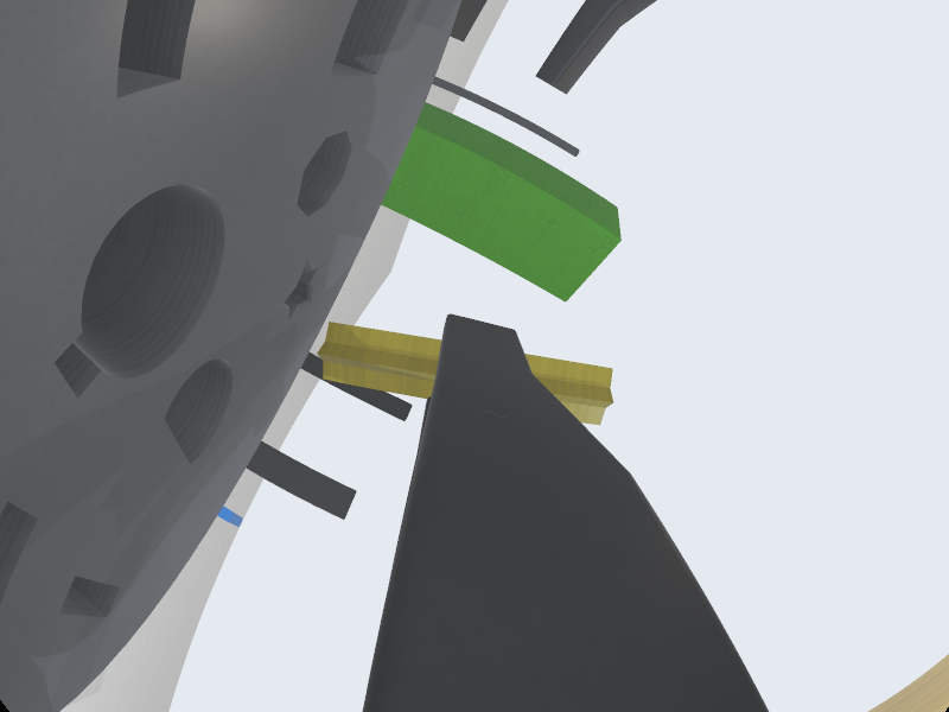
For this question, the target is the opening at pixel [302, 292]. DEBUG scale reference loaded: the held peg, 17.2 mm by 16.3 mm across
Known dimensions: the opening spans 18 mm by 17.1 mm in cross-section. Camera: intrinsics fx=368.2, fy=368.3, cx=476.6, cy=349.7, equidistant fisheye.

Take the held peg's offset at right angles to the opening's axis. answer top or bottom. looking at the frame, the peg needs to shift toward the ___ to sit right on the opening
top
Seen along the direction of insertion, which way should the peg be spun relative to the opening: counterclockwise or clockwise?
It should be spun counterclockwise.
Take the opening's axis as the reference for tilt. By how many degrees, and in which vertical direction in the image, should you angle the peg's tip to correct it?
16° up
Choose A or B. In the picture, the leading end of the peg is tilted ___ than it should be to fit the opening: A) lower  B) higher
A
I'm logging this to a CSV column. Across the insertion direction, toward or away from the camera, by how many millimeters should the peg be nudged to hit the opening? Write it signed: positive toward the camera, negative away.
16.0
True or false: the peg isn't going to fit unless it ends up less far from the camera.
True
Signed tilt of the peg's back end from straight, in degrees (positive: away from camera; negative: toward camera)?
-11°
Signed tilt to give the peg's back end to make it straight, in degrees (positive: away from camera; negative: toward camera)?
+11°
